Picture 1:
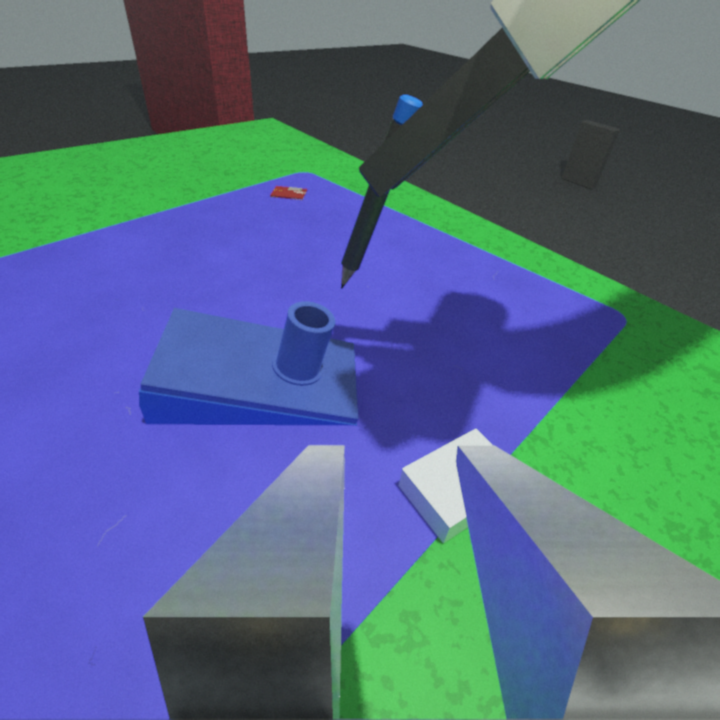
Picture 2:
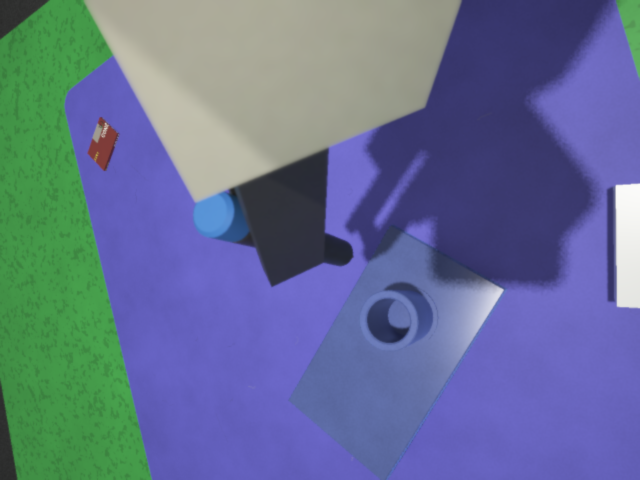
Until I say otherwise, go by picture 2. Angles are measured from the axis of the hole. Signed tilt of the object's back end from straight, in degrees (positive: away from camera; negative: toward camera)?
-2.1°
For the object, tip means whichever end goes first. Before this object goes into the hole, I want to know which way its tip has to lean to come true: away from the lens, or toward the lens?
Toward the lens
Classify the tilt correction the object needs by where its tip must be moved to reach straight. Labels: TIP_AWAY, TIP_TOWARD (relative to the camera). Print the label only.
TIP_TOWARD
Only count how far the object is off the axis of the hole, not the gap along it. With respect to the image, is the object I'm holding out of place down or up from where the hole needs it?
up
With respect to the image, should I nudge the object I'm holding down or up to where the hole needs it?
down
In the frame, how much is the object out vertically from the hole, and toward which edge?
25.1 mm, toward the top edge
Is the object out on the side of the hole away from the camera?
Yes
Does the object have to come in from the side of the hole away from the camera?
Yes
